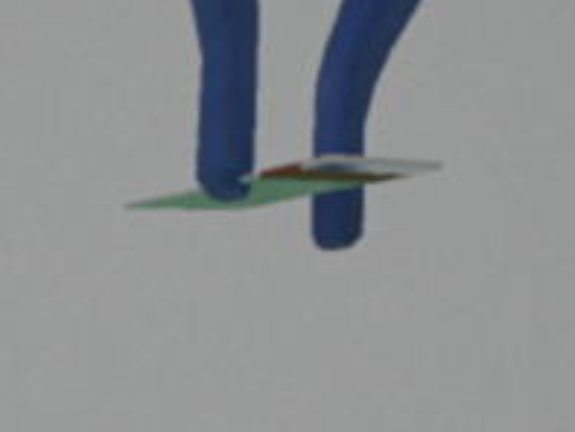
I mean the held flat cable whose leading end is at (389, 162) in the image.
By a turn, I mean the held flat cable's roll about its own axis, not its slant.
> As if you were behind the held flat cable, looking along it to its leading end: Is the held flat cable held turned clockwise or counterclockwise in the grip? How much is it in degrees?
clockwise, 15°

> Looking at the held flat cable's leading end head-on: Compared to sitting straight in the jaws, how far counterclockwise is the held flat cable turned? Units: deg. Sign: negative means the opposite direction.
15

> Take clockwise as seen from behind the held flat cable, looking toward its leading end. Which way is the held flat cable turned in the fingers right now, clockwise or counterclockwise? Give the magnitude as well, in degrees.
clockwise, 15°
